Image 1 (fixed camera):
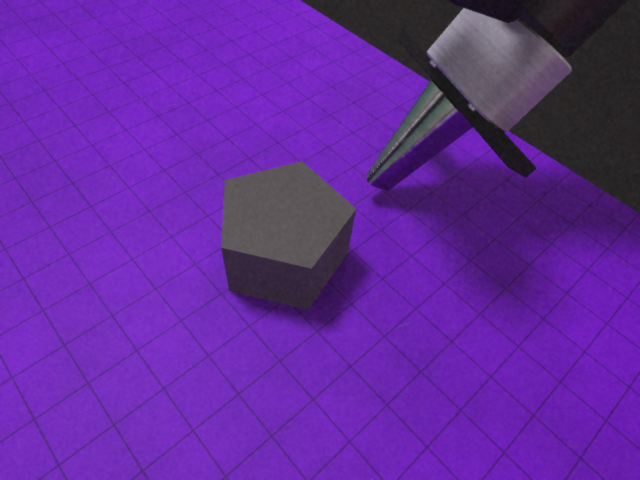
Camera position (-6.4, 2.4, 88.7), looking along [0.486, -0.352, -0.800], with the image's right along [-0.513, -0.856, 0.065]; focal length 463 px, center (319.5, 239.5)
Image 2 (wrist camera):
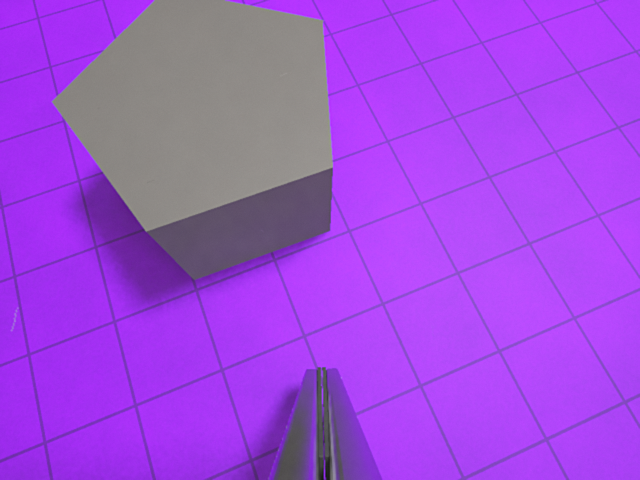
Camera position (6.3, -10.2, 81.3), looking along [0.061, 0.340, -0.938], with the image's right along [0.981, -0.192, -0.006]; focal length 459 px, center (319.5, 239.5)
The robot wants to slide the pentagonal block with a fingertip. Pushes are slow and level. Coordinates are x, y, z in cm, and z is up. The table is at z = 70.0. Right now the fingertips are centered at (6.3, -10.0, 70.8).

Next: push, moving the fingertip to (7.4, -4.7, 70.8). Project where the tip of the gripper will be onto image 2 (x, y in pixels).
(323, 175)

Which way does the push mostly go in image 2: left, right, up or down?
up

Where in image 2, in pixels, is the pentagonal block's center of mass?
(221, 139)

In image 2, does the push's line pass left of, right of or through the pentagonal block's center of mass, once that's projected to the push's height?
Right of it

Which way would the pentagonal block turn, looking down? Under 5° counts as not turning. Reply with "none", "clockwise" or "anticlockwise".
anticlockwise
